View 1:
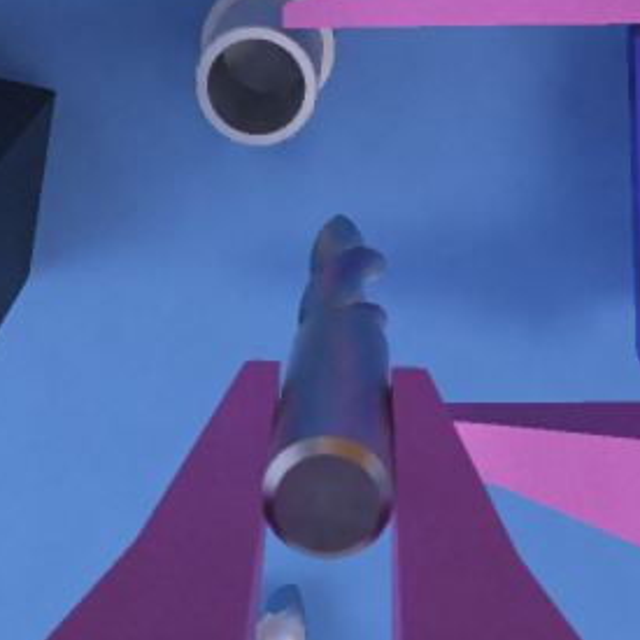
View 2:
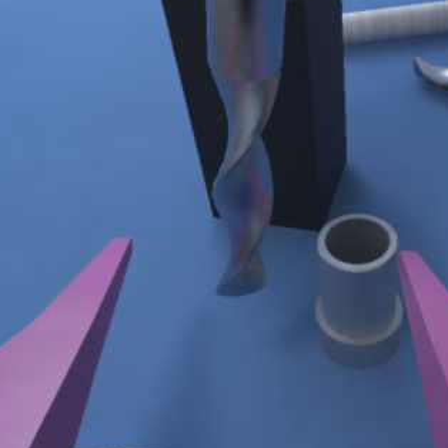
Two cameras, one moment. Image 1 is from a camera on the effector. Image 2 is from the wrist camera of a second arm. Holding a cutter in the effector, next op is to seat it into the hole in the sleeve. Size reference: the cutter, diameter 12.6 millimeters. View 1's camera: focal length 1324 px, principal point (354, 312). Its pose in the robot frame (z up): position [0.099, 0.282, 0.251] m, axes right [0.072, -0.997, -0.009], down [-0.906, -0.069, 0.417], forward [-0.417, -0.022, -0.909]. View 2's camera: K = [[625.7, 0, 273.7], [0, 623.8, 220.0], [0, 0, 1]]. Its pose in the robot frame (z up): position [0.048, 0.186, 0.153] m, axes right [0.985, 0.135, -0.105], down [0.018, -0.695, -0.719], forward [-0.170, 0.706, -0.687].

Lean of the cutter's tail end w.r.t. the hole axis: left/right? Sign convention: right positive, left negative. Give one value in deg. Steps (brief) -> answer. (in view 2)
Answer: Leading end at (240, 286)
50 mm back along its center line: (244, 109)
If it were straight, that would be at (201, 109)
The difference has a component of 42.0 px right
At about 5.49 px/mm, that's 42.0 / 5.49 = 7.7 mm
Its tail end leans asin(7.7 / 50) = 9° that way, so its leading end points left
Answer: +9
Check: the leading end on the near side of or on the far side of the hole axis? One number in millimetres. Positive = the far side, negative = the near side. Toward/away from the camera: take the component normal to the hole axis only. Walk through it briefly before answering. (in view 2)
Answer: View 2: leading end at (240, 286), hole at (357, 240)
View 1: leading end at (349, 248), hole at (256, 87)
Let g be the gap along the axis, d the offset away from view 2's camera, and s the offset to the right in view 2
s ≈ -29.4 mm
In view 2 it looks -10.5 mm out along the axis: 0.7 g + 0.71 d + 0.1 s = -10.5
In view 1 it looks 22.8 mm across the axis (right is positive): -0.91 d - 0.41 s = 22.8
Solving: g = 1.2 mm, d = -11.8 mm
Answer: -11.8
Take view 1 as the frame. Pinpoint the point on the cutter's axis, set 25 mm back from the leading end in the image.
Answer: (346, 285)
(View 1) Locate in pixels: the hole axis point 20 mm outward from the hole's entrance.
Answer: (246, 122)
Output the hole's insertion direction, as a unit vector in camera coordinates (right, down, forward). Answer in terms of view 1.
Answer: [0.01, -0.42, 0.91]
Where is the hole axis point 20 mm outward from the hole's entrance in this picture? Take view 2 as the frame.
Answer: (355, 179)
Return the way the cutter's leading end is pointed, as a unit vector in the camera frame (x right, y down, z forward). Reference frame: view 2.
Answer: [-0.05, 0.72, 0.69]
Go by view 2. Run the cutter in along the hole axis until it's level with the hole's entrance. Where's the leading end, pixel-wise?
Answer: (241, 289)
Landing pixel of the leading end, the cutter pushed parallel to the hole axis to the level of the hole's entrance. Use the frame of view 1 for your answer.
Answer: (349, 246)
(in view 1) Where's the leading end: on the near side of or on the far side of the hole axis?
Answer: Far side
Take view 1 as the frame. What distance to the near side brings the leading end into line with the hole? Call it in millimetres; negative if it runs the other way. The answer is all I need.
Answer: +25.3
